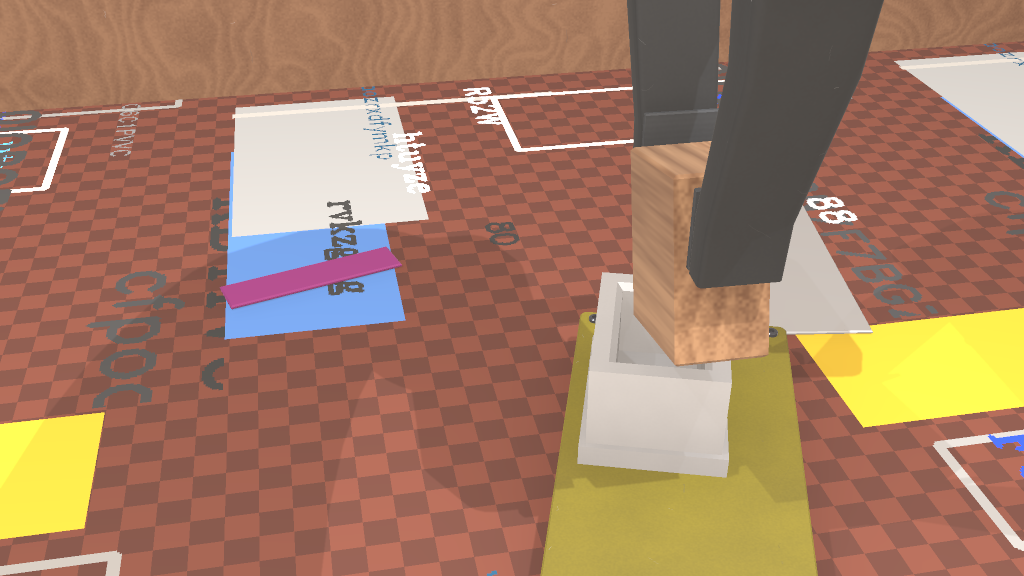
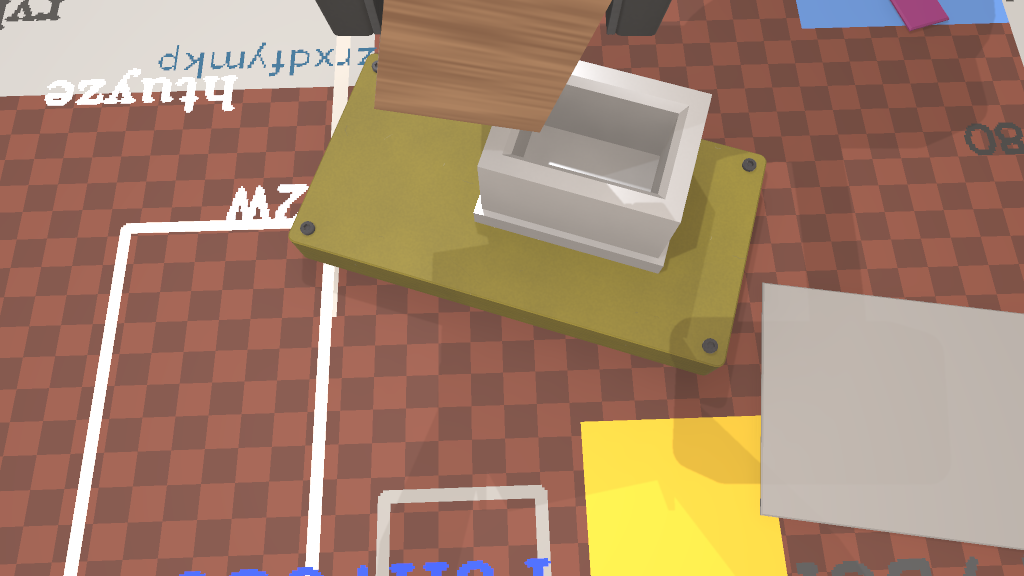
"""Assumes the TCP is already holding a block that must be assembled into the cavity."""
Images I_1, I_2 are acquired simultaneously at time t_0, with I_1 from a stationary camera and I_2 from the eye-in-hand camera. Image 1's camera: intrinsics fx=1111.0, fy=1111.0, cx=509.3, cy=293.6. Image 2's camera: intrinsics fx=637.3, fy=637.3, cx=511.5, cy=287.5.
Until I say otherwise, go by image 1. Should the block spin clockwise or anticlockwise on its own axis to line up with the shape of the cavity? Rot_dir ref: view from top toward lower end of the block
clockwise
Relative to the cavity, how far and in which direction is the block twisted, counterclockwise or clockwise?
It's twisted 17° counterclockwise.
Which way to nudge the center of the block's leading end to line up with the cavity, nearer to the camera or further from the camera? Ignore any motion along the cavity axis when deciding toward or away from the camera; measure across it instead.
further
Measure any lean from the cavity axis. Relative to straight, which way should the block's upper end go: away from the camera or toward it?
Its upper end should go toward the camera.
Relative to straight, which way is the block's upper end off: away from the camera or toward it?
Its upper end is off away from the camera.
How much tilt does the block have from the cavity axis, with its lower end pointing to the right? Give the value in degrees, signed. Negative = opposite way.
+6
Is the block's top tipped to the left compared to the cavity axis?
yes
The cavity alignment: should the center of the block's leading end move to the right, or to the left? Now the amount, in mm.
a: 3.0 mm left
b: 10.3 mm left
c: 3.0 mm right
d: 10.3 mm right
b
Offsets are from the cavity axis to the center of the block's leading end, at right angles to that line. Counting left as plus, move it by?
10.3 mm
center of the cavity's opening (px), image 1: [662, 323]
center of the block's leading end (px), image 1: [697, 336]
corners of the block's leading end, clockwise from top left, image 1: [637, 318], [715, 310], [763, 357], [677, 366]
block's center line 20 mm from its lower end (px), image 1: [697, 265]
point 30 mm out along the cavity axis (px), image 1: [670, 237]
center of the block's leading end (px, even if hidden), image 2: [460, 79]
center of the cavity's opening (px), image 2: [597, 129]
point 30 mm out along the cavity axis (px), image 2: [613, 58]
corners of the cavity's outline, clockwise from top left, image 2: [538, 72], [680, 109], [659, 190], [511, 150]
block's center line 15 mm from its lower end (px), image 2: [472, 38]
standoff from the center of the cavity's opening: 19.5 mm
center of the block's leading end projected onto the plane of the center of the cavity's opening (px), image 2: [465, 123]
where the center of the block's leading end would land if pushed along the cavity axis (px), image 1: [690, 394]
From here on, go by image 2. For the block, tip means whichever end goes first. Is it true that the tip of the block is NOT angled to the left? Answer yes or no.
no
